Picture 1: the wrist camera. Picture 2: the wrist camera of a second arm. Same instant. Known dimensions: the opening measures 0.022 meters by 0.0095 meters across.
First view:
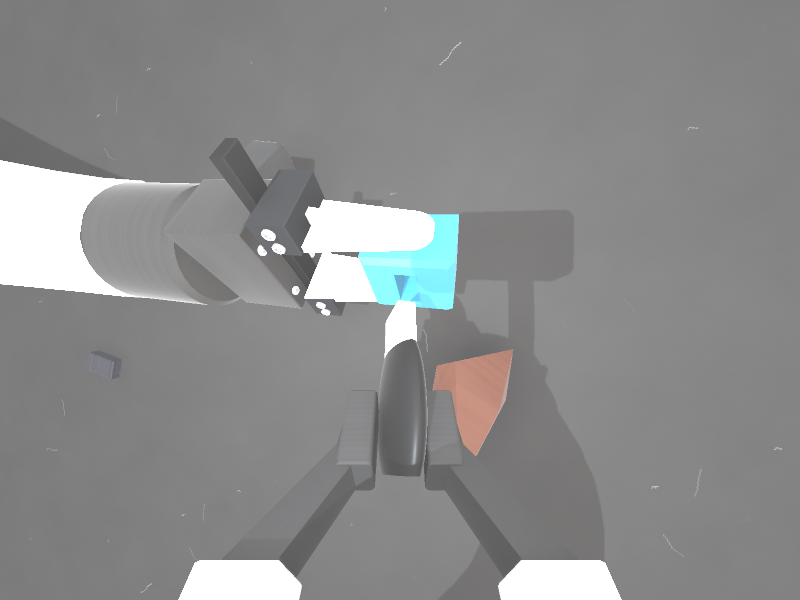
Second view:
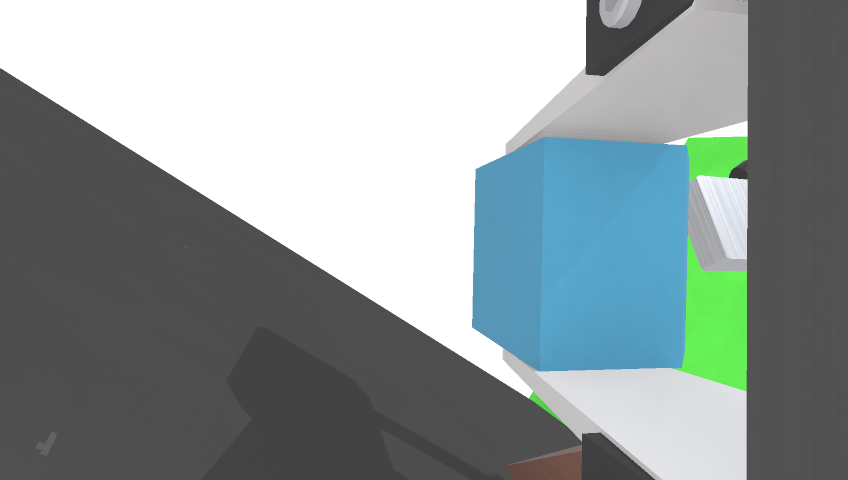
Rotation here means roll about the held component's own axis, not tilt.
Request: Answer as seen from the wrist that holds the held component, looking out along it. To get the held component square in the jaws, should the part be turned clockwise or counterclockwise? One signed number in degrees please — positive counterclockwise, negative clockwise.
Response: 17

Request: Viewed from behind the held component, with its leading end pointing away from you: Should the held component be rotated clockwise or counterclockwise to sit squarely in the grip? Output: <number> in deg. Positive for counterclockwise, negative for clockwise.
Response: 17

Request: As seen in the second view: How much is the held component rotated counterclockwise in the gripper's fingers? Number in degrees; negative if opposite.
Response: 17
